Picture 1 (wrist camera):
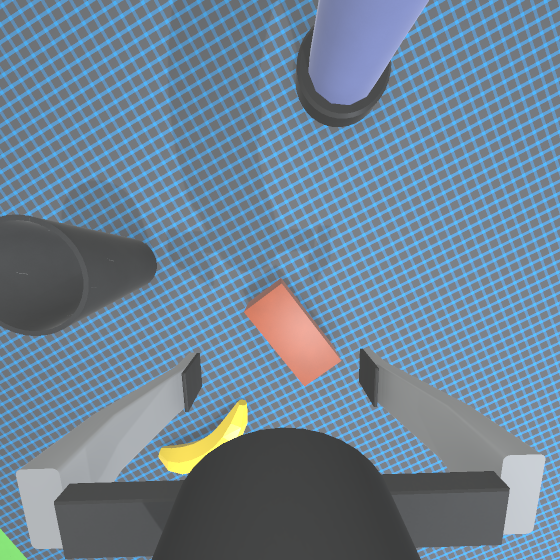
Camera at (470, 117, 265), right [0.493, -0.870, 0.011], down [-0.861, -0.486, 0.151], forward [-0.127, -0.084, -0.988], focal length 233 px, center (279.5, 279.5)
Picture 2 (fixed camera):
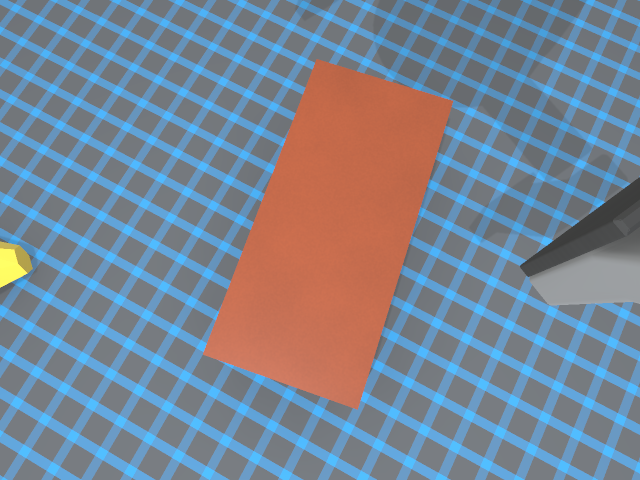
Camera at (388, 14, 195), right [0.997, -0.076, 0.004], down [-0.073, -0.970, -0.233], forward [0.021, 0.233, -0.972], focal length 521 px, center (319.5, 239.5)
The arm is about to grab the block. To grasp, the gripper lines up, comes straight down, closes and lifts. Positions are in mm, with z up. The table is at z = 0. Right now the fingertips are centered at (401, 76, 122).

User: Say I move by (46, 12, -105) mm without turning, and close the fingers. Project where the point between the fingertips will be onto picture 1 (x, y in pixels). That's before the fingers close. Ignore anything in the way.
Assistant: (290, 276)

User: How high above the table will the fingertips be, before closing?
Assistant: 17 mm

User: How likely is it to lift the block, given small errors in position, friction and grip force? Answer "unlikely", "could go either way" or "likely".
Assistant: unlikely
